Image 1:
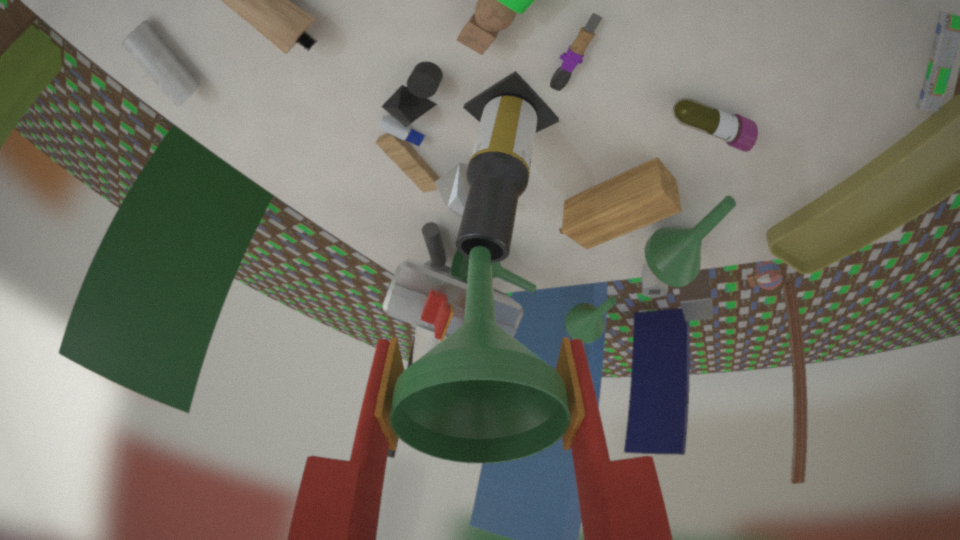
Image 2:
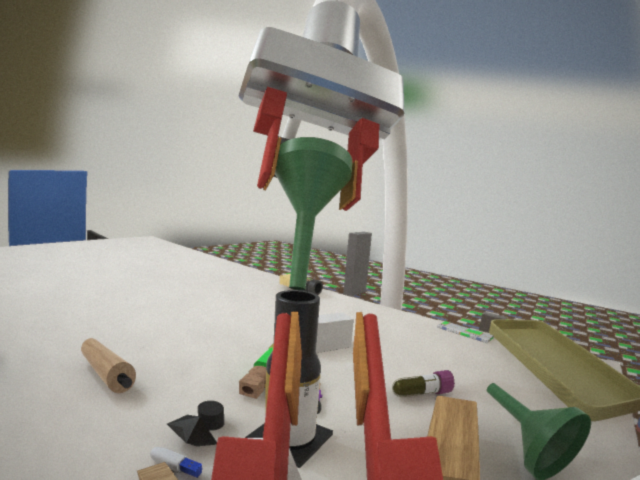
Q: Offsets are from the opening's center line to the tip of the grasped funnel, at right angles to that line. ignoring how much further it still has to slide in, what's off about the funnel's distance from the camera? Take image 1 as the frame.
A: it's too close

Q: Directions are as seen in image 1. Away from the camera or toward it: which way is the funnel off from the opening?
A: toward

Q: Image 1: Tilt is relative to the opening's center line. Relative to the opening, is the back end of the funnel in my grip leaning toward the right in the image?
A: Yes

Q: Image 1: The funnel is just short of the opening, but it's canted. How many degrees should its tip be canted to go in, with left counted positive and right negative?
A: -7°

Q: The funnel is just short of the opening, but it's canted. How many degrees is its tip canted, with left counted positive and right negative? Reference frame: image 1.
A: +7°

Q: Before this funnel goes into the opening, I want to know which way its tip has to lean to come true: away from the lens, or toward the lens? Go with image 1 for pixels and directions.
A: Toward the lens

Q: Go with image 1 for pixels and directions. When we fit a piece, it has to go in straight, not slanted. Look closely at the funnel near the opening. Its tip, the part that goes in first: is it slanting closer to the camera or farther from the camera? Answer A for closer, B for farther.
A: B

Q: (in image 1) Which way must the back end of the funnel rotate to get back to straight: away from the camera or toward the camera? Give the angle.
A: Away from the camera, 28°
